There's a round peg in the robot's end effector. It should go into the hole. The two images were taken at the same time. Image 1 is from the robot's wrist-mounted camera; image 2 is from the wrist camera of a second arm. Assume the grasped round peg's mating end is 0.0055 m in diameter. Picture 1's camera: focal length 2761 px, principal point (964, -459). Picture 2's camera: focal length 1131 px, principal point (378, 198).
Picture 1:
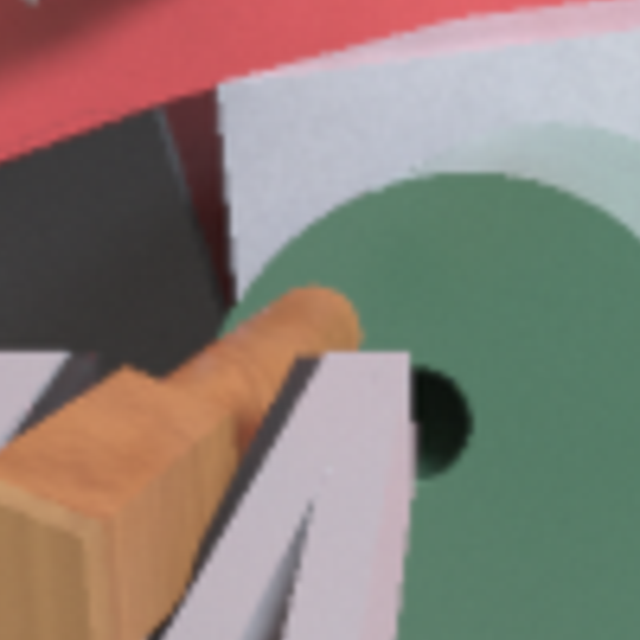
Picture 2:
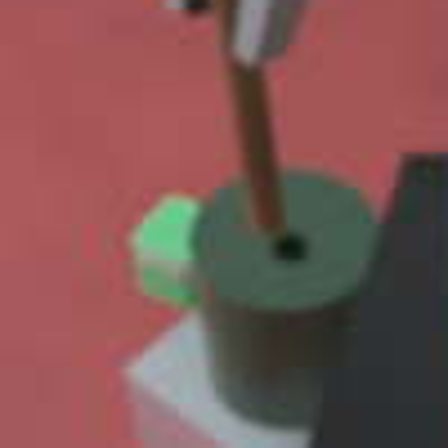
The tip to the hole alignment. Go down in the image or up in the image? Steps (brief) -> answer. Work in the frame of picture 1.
Tip at (310, 336), hole at (414, 425)
Gap along the axis ≈ 12.7 mm
Pushed straight in, it lands at (361, 301)
Its miss has a component of 123.7 px up in the image
Scale that way ≈ 17.44 px/mm
Offset = 123.7 / 17.44 = 7.1 mm
=> down
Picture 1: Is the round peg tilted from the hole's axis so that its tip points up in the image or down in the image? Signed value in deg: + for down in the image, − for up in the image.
2
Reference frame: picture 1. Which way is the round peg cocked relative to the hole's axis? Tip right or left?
left
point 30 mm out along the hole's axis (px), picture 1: (291, 547)
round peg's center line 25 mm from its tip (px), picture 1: (224, 410)
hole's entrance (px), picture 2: (291, 247)
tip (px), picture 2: (268, 225)
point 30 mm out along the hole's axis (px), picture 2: (286, 106)
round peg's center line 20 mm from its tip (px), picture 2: (252, 122)
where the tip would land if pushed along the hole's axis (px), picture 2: (271, 281)
